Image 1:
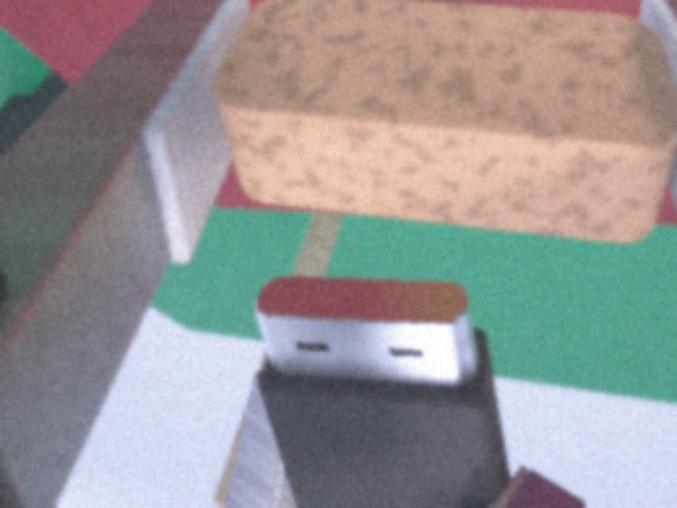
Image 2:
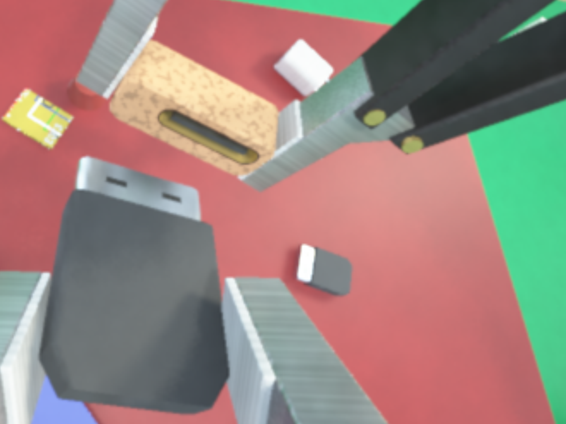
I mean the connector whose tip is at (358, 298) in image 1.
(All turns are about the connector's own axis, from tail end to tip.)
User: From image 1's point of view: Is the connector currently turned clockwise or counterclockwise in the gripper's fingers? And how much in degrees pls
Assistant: 23 degrees counterclockwise
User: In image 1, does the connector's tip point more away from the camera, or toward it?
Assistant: Toward
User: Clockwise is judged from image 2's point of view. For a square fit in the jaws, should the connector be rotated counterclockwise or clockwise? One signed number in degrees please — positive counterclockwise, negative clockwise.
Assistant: 23
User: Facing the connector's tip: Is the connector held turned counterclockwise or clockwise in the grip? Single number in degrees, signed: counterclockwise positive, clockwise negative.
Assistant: 23
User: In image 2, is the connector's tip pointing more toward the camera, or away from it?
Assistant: Away
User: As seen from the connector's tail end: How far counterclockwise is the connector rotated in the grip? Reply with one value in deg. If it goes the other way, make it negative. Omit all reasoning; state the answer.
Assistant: -23
